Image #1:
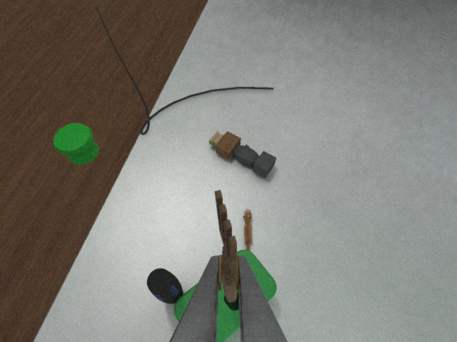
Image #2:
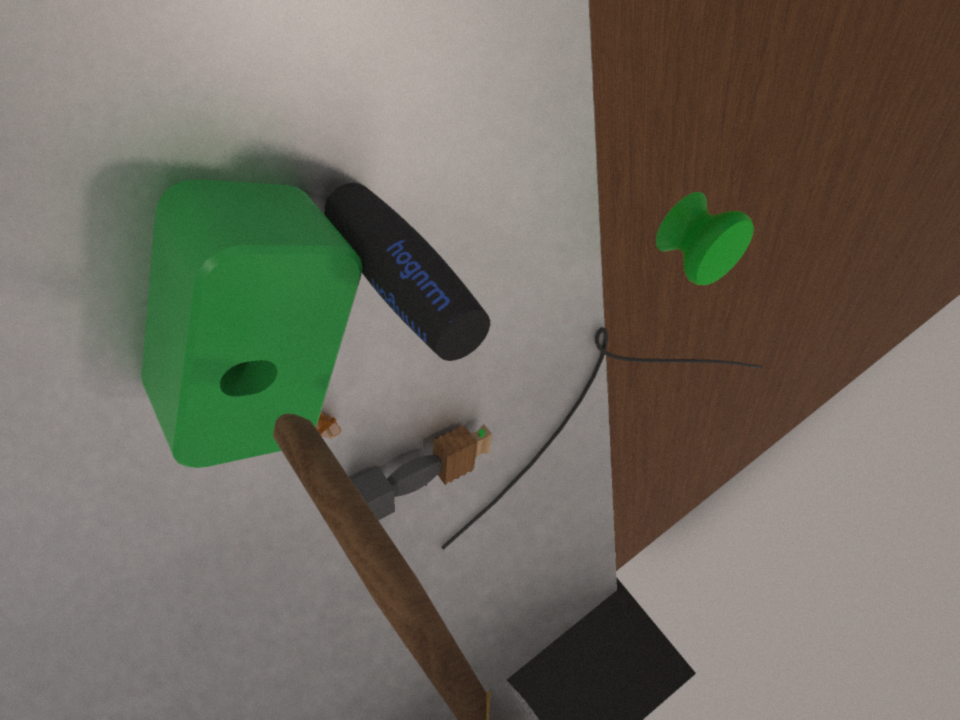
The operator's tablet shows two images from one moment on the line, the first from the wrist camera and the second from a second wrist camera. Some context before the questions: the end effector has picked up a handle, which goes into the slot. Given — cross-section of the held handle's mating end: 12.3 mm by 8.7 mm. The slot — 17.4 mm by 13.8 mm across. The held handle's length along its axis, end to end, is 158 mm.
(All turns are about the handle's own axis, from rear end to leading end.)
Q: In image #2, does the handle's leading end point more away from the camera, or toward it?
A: Away
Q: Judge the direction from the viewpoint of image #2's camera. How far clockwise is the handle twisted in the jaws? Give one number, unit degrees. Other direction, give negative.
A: -16
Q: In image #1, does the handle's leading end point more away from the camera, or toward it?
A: Away
